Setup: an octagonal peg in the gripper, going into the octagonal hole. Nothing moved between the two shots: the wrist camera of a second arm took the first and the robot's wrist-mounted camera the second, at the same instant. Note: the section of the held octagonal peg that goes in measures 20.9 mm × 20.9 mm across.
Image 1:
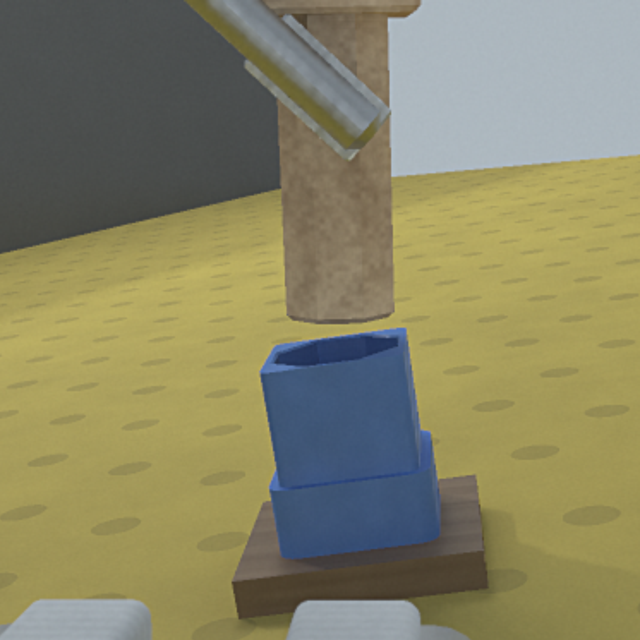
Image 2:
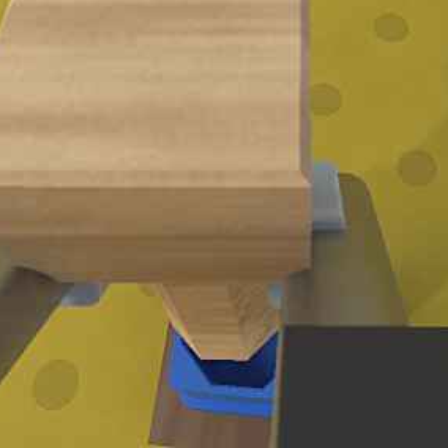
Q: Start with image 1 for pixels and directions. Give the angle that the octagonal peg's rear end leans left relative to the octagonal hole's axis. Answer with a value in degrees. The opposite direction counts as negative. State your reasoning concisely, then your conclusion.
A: Tip at (340,315)
50 mm back along its center line: (332,52)
If it were straight, that would be at (299,55)
The difference has a component of 32.1 px right
At about 5.32 px/mm, that's 32.1 / 5.32 = 6.0 mm
Its rear end leans asin(6.0 / 50) = 7° that way, so its tip points left
Answer: -7
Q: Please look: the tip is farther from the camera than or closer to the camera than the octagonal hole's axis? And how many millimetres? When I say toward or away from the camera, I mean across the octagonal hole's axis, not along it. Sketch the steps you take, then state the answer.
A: Tip at (340,315), octagonal hole at (335,349)
Gap along the axis ≈ 6.1 mm
Pushed straight in, it lands at (345,345)
Its miss has a component of 2.5 px farther from the camera
Scale that way ≈ 0.97 px/mm
Offset = 2.5 / 0.97 = 2.6 mm
Answer: 2.6 mm farther
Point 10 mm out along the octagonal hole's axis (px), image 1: (327,299)
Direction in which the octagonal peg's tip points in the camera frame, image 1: [0.02, 0.97, 0.25]
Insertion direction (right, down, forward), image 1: [0.14, 0.96, 0.24]
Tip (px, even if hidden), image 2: (228,305)
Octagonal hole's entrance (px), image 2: (244,320)
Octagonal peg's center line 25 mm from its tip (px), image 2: (214,257)
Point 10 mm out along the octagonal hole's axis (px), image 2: (239,311)
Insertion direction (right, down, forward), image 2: [0.03, 0.51, 0.86]
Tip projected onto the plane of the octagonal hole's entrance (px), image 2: (232,311)
